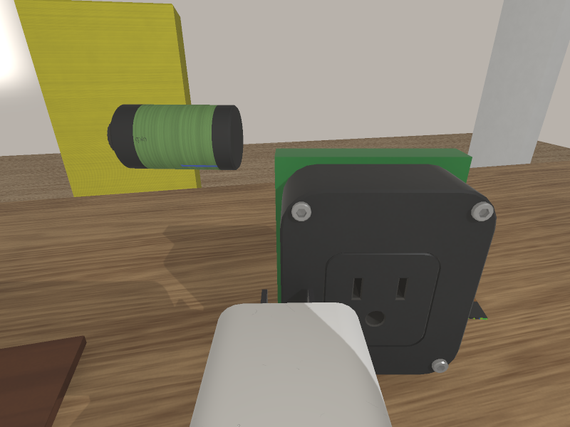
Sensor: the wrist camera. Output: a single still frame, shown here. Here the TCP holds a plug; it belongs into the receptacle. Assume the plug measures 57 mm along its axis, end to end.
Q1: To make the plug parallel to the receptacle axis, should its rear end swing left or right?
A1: left
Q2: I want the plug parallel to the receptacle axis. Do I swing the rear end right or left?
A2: left
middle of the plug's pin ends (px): (287, 311)
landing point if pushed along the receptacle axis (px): (287, 307)
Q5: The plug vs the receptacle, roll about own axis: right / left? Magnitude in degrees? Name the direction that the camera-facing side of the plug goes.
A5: 0 deg
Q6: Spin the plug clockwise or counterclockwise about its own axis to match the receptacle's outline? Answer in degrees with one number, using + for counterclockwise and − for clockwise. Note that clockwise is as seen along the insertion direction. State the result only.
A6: 0
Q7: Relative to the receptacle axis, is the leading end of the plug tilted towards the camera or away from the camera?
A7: away
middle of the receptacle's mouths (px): (377, 303)
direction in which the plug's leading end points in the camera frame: [-0.02, -0.40, 0.92]
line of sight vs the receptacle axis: 42 deg
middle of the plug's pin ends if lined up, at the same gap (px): (379, 307)
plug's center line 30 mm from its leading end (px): (289, 409)
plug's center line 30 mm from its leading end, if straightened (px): (286, 412)
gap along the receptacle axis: 1.9 mm
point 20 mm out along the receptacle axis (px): (398, 359)
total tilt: 2 deg
